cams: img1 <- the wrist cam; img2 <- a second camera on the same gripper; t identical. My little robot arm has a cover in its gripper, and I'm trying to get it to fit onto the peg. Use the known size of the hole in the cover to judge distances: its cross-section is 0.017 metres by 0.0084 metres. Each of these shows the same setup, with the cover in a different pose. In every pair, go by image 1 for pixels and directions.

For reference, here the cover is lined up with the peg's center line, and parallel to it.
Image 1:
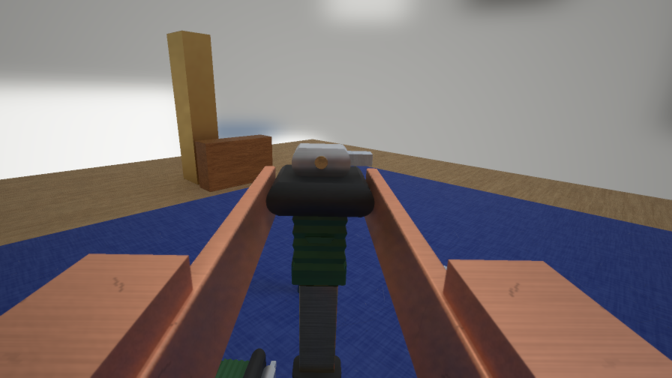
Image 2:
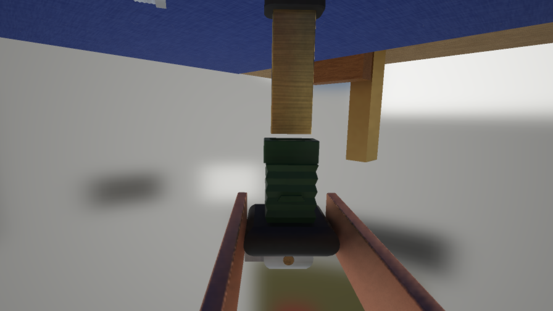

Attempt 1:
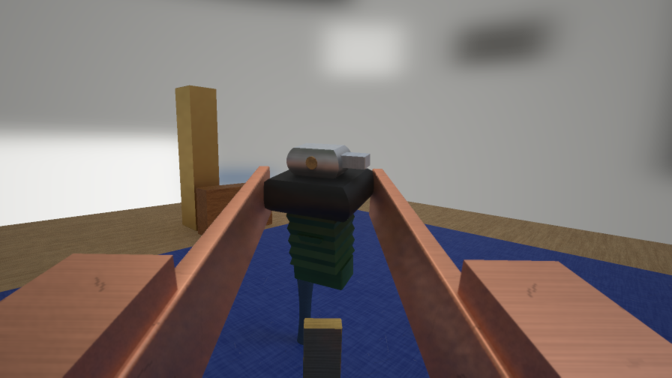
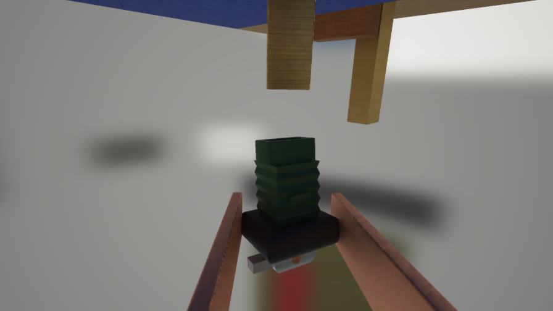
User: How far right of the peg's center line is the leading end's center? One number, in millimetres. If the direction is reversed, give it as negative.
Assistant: 0.0
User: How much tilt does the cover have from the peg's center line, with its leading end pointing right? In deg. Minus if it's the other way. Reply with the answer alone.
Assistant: +3
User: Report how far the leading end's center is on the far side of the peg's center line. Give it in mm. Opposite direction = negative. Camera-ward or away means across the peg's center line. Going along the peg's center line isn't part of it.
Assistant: +2.7
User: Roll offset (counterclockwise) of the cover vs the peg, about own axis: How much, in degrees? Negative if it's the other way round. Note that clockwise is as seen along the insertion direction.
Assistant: -26
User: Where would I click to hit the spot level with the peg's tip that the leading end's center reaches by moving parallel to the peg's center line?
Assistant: (323, 319)
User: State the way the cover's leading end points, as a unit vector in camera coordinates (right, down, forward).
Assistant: [0.03, 0.95, 0.32]

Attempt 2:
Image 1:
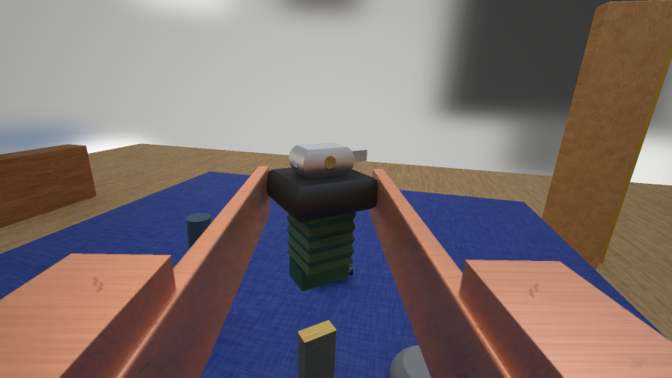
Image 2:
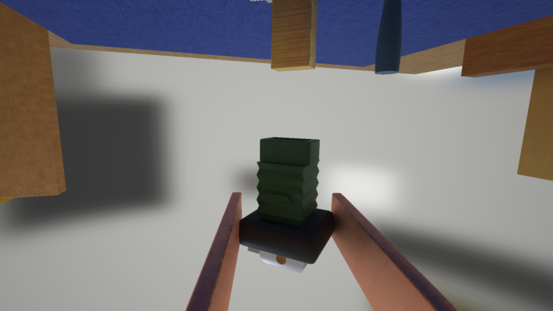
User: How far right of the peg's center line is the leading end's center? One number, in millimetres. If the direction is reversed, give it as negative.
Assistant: +0.3
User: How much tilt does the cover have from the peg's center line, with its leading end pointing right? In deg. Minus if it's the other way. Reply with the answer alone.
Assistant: 0
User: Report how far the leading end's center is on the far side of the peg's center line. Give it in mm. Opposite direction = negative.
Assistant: +0.3
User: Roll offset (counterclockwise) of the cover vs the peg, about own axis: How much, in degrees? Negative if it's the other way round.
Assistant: 0
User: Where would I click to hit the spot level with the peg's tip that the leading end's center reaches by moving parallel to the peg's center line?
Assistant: (317, 330)
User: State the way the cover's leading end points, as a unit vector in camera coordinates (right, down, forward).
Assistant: [-0.03, 0.95, 0.31]

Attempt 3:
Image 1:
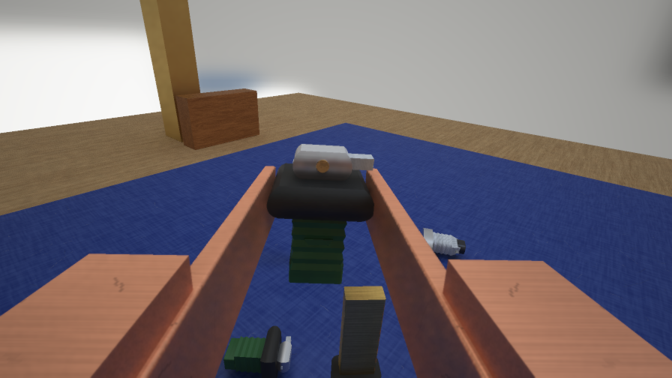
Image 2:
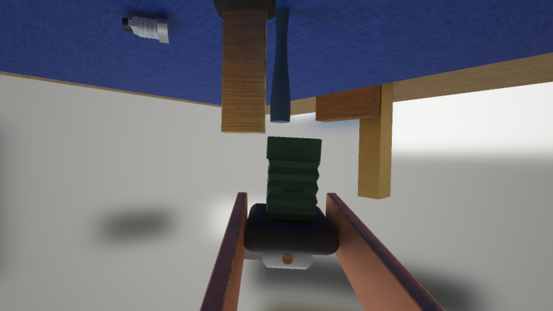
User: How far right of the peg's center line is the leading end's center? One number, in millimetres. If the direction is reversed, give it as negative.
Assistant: -21.1
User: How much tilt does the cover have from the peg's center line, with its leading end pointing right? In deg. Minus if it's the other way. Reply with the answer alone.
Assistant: -1
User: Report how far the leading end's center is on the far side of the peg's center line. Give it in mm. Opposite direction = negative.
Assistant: +7.9
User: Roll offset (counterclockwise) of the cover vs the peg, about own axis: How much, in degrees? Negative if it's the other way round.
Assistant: -1
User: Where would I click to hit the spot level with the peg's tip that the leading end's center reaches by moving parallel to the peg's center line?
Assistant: (315, 275)
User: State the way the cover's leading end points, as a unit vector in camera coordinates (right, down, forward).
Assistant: [-0.07, 0.93, 0.37]

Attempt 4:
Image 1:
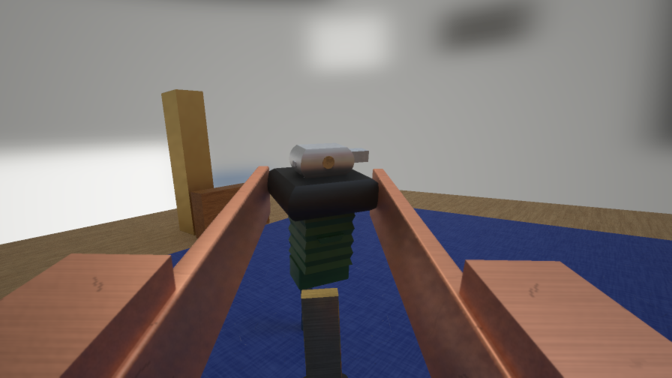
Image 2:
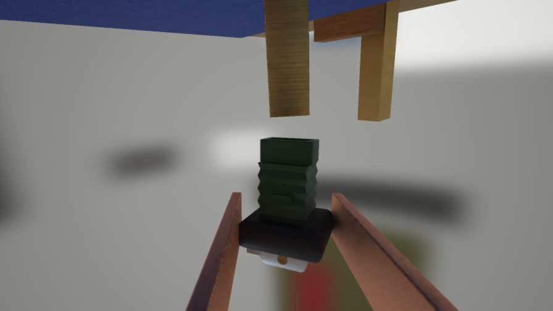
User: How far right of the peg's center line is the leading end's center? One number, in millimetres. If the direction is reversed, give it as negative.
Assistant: +0.1
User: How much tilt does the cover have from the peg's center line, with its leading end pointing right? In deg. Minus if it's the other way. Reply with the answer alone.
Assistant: -4
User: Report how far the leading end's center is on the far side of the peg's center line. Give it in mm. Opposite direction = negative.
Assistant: -3.4
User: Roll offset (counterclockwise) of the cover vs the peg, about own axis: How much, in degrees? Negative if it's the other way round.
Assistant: +22
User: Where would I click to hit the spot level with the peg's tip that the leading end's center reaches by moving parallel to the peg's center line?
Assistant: (320, 296)
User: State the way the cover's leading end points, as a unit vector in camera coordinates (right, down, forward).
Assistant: [-0.03, 0.95, 0.31]
